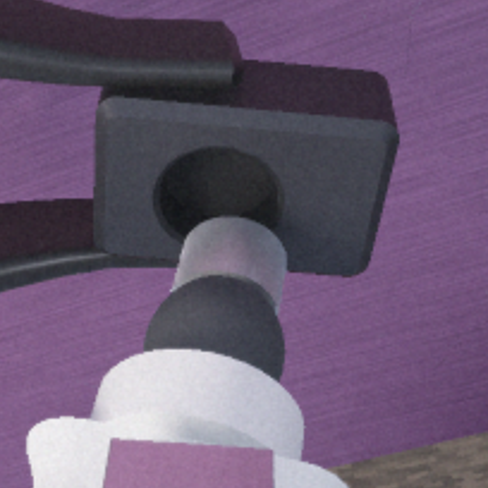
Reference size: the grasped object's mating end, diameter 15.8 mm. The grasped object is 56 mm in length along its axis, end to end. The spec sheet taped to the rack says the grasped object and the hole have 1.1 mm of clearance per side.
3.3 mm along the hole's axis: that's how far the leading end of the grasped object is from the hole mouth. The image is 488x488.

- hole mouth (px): (218, 202)
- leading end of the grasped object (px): (235, 253)
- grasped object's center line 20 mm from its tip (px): (213, 353)
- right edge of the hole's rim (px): (278, 204)
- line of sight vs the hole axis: 35°
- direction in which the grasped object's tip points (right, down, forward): [0.19, -0.70, 0.68]
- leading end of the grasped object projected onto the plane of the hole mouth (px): (235, 240)
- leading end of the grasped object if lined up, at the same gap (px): (217, 215)
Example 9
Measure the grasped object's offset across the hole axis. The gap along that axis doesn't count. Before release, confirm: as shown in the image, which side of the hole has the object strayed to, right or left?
Right
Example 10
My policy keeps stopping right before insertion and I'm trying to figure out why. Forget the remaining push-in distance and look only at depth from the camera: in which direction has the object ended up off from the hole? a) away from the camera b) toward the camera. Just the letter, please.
a
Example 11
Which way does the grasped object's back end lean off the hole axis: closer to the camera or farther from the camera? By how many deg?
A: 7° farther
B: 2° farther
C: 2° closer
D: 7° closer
A
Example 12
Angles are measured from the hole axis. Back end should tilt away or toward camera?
toward
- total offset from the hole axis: 0.76 cm
